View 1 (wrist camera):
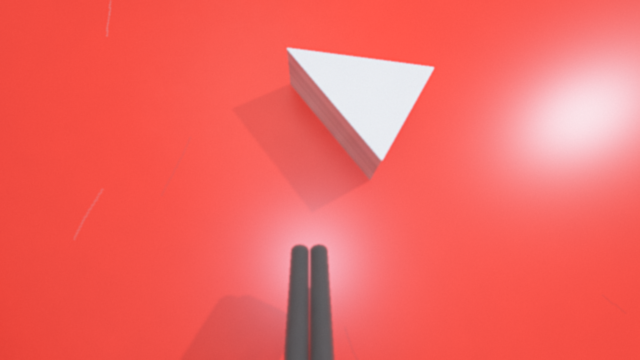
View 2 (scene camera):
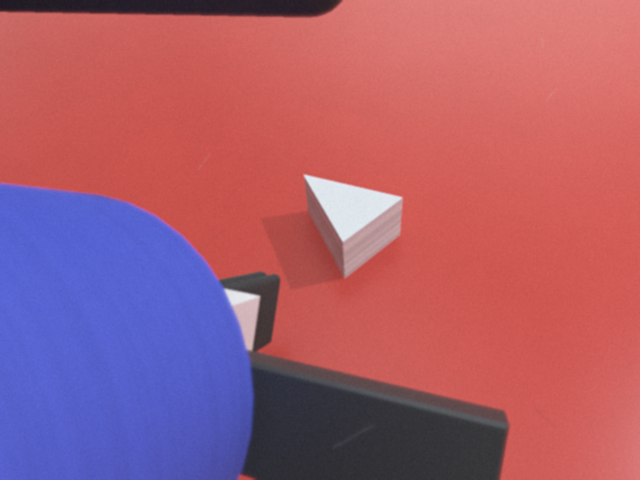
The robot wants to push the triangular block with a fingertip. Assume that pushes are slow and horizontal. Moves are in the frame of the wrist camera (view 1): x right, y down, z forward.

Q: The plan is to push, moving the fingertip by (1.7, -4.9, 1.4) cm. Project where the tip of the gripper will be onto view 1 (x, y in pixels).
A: (372, 90)

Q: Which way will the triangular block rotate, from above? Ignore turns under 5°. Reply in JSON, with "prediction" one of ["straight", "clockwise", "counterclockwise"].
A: {"prediction": "counterclockwise"}

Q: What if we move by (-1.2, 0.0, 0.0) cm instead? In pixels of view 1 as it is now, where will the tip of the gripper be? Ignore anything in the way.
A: (261, 277)

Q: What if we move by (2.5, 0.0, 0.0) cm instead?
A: (410, 277)
